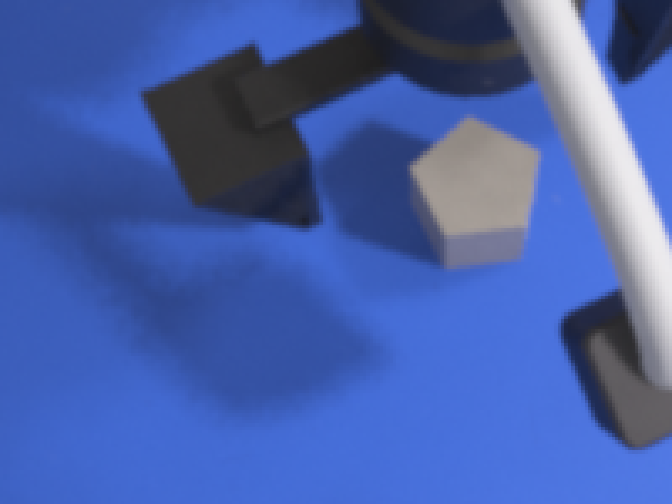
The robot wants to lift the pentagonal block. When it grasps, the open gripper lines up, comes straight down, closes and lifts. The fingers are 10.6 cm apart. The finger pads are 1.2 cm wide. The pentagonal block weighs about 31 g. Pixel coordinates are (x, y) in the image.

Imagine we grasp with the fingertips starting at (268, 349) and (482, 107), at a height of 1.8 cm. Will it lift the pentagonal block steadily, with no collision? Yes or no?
No
